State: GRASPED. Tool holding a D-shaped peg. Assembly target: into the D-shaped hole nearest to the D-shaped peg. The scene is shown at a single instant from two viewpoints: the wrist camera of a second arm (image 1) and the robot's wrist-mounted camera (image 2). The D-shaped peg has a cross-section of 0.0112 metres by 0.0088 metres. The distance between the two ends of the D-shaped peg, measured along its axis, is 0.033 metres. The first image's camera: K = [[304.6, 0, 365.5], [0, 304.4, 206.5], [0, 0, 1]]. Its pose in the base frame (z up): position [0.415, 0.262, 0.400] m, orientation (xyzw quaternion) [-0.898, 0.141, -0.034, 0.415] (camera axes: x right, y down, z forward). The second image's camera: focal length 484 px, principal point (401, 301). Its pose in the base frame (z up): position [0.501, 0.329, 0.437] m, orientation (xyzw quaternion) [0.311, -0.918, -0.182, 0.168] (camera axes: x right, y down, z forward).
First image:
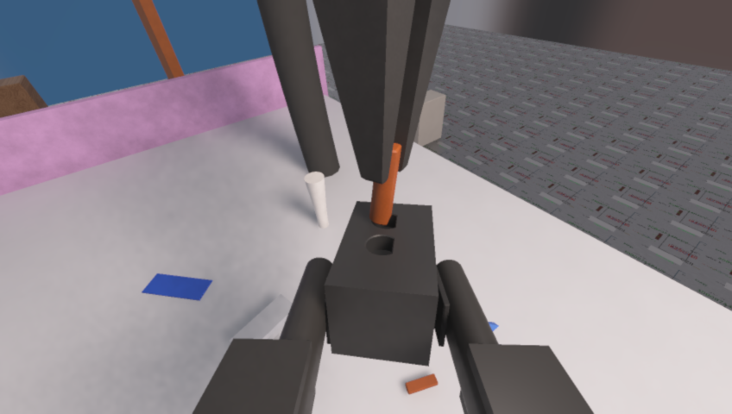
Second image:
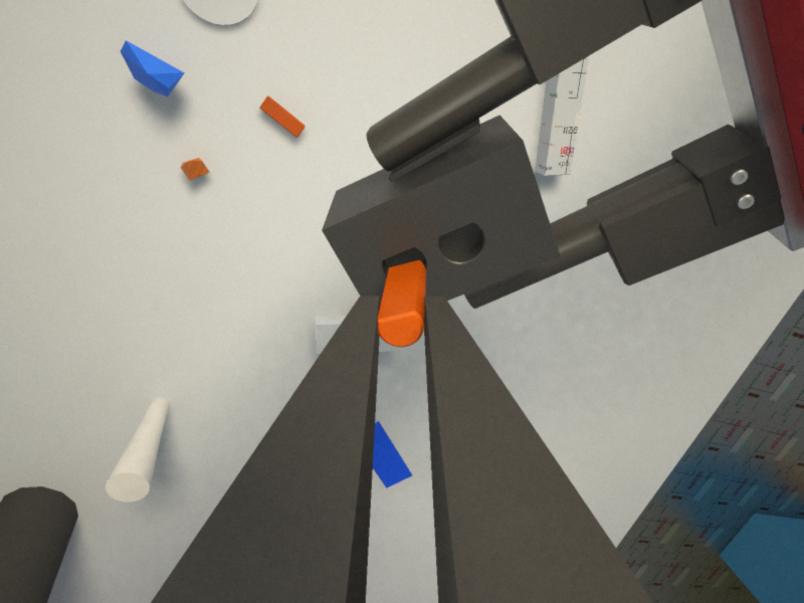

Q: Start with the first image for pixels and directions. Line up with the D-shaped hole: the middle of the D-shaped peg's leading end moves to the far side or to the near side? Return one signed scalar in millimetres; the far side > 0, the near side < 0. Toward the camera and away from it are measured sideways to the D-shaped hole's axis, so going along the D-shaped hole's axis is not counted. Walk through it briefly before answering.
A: The first image: tip at (381, 219), D-shaped hole at (386, 220)
The second image: tip at (407, 272), D-shaped hole at (404, 266)
Let g be the gap along the axis, d the offset away from the first image's camera, and s the offset to the right in the first image
s ≈ -2.1 mm
In the first image it looks 0.5 mm out along the axis: 0.85 g + 0.52 d = 0.5
In the second image it looks 0.9 mm across the axis (right is positive): -0.87 d - 0.49 s = 0.9
Solving: g = 0.5 mm, d = 0.1 mm
So: -0.1
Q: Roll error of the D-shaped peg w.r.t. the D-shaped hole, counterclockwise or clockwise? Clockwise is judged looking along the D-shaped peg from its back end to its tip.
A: clockwise
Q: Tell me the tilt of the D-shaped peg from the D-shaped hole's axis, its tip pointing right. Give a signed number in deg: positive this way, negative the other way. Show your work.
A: Tip at (381, 219)
10 mm back along its center line: (384, 198)
If it were straight, that would be at (382, 198)
The difference has a component of 2.4 px right
At about 2.38 px/mm, that's 2.4 / 2.38 = 1.0 mm
Its back end leans asin(1.0 / 10) = 6° that way, so its tip points left
So: -6
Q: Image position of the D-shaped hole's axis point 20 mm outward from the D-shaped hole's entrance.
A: (387, 178)
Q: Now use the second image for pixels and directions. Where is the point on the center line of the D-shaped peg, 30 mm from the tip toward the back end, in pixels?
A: (400, 322)
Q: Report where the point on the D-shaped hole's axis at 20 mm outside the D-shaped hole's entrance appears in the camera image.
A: (404, 301)
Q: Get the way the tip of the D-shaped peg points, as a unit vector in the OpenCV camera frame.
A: [0.06, -0.45, 0.89]
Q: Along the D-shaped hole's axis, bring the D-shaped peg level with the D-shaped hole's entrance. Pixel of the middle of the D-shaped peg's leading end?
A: (407, 271)
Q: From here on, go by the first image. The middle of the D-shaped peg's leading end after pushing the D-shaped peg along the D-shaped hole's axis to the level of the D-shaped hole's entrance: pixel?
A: (381, 220)
